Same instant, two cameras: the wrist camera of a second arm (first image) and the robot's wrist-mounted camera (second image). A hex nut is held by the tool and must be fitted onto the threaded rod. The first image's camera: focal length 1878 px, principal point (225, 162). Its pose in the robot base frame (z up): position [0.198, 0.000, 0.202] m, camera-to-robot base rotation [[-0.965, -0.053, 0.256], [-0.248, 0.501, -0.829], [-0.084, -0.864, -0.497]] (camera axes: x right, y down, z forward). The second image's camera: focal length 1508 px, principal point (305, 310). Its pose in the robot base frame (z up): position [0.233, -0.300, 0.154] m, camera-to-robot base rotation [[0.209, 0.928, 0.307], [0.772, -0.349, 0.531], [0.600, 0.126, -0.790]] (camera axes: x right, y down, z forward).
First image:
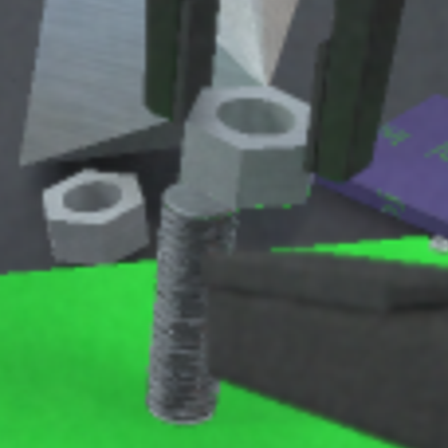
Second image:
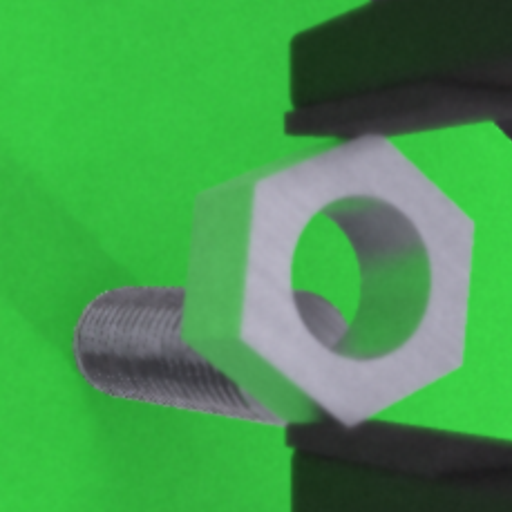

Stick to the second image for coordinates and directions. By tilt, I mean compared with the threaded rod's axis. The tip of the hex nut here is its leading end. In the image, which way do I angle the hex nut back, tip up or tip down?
Tip up
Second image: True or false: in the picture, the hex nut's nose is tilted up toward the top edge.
False
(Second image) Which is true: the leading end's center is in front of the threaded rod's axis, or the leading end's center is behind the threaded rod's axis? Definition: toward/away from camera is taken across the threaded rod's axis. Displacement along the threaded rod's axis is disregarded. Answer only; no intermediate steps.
In front
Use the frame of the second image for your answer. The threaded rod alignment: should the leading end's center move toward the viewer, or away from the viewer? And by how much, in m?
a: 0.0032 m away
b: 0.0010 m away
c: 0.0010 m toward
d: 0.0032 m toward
a
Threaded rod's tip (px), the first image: (201, 196)
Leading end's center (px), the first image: (248, 176)
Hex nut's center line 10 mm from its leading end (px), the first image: (256, 117)
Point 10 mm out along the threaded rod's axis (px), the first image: (206, 138)
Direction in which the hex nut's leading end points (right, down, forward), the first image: [-0.11, 0.87, 0.48]
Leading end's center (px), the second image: (295, 282)
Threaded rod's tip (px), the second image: (297, 358)
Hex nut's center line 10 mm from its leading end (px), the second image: (361, 277)
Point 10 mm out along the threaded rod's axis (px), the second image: (358, 364)
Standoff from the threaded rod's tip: 0.0048 m
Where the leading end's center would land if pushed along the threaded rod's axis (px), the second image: (267, 282)
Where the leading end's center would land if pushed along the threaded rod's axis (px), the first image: (245, 203)
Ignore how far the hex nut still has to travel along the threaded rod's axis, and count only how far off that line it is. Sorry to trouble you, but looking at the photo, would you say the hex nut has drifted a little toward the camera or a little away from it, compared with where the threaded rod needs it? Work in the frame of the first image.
toward
